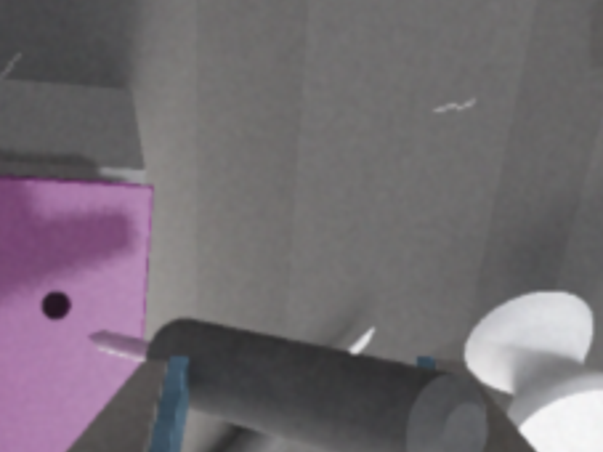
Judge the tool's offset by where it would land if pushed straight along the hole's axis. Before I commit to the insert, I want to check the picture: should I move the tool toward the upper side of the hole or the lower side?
Move it toward the upper side in the picture.
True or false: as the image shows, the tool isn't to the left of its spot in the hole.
True
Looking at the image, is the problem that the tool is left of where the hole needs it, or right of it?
It's right of it.
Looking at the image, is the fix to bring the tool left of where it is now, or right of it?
The fix is to bring it left.
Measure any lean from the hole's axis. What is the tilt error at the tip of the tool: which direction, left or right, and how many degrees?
Left, 20°
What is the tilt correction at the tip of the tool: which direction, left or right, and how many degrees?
Right, 20°
